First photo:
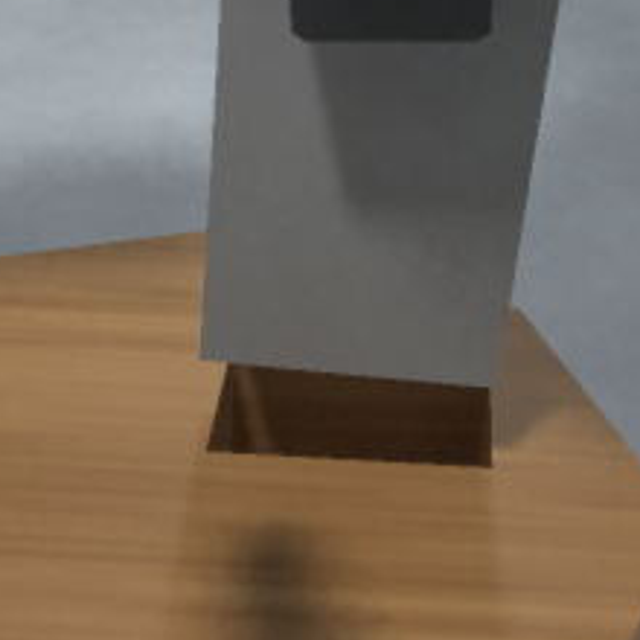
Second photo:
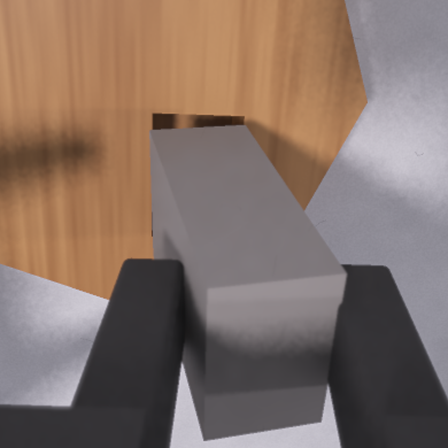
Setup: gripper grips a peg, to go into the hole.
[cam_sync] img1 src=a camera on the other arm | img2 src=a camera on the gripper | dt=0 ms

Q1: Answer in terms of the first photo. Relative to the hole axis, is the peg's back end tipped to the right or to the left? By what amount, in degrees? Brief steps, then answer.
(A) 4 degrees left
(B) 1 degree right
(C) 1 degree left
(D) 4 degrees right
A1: Tip at [351, 331]
30 mm back along its center line: [375, 111]
If it were straight, that would be at [358, 122]
The difference has a component of 16.5 px to the right
At about 8.27 px/mm, that's 16.5 / 8.27 = 2.0 mm
Its back end leans asin(2.0 / 30) = 4° that way, so its tip points to the left
Answer: D
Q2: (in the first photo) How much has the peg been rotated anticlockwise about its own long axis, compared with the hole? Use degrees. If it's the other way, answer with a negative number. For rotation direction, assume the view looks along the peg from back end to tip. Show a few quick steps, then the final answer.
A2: Across its tip, its midline runs from [210, 317] to [489, 344]
Matched to the hole, that would run from [210, 315] to [489, 347]
So it's rolled about 2° anticlockwise
Answer: 2
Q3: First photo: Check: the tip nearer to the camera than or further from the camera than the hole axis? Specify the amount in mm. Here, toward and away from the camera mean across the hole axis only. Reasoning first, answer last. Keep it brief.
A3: The first photo: tip at [351, 331], hole at [355, 403]
The second photo: tip at [197, 193], hole at [196, 178]
Let g be the gap along the axis, d the offset away from the first photo's camera, and s the offset to the right in the first photo
s ≈ -1.0 mm
In the first photo it looks 9.5 mm out along the axis: 0.81 g + 0.59 d = 9.5
In the second photo it looks -0.3 mm across the axis (right is positive): 0.99 d - 0.16 s = -0.3
Solving: g = 12.1 mm, d = -0.5 mm
Answer: nearer, 0.5 mm
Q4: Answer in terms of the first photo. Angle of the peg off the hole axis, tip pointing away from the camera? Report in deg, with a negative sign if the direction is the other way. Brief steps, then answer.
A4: If it were straight, the peg would be seen about 57° from end-on
It's seen about 64° from end-on
Its back end leans 64 - 57 = 7° further from the camera, so its tip points nearer to the camera
Answer: -7
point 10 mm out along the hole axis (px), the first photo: [358, 342]
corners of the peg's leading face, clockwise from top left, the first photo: [219, 279], [483, 306], [496, 388], [199, 360]
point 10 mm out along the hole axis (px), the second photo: [198, 193]
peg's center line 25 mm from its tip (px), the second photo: [218, 241]
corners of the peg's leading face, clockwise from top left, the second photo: [149, 130], [245, 124], [238, 247], [153, 255]
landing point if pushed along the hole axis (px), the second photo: [194, 175]
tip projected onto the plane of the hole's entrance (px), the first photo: [348, 405]
